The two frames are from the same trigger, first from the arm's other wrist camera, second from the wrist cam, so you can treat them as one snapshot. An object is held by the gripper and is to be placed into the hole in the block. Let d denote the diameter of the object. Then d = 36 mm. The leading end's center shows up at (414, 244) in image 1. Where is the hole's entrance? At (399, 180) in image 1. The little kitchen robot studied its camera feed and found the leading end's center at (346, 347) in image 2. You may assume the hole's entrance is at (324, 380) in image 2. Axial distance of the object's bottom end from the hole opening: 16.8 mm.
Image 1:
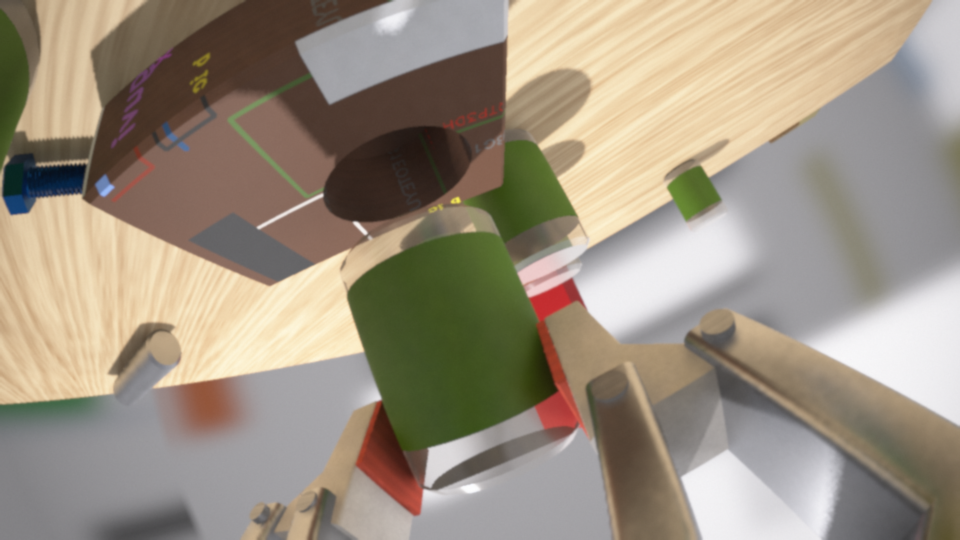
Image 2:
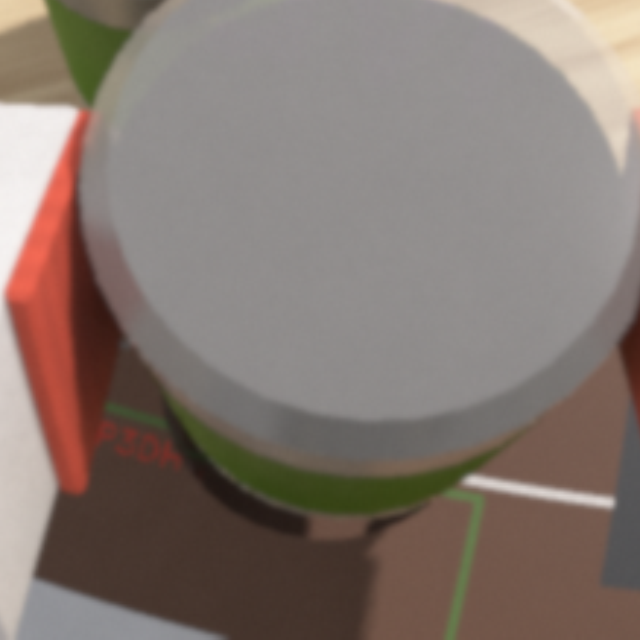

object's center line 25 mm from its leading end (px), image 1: (456, 349)
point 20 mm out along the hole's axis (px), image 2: (327, 339)
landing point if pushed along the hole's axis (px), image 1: (392, 184)
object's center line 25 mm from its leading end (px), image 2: (358, 277)
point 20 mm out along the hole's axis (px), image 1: (427, 253)
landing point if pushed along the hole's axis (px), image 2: (342, 381)
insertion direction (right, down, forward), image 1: [-0.39, -0.89, 0.24]
